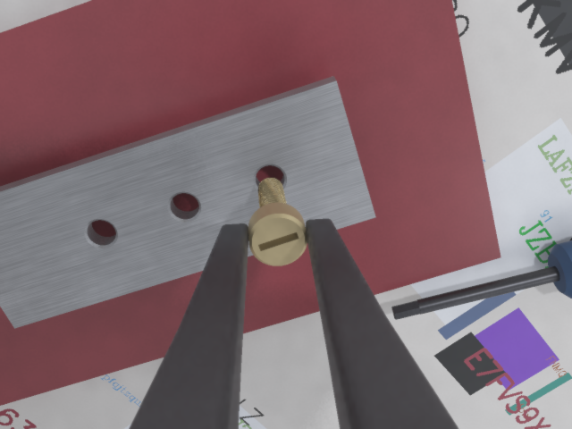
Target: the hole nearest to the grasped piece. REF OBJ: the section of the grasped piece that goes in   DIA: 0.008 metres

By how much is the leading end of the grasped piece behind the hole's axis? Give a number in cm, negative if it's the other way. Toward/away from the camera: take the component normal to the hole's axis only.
0.04

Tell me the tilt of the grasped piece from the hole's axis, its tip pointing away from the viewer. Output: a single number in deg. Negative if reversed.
0

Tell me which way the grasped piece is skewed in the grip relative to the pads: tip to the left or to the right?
left

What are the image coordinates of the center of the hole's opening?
(270, 180)

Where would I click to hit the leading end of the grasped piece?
(270, 189)

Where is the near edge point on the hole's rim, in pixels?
(269, 166)

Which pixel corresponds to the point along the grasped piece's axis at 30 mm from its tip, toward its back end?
(277, 232)

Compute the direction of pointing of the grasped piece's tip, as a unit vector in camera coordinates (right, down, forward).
[-0.09, -0.42, 0.90]

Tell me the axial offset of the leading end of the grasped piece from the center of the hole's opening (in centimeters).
0.65 cm

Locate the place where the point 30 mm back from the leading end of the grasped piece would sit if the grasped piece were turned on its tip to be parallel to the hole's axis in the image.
(272, 233)

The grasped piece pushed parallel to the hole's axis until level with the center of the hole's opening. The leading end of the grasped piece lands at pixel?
(270, 181)

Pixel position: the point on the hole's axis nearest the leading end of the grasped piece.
(270, 187)

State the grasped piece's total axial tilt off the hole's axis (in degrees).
2 deg
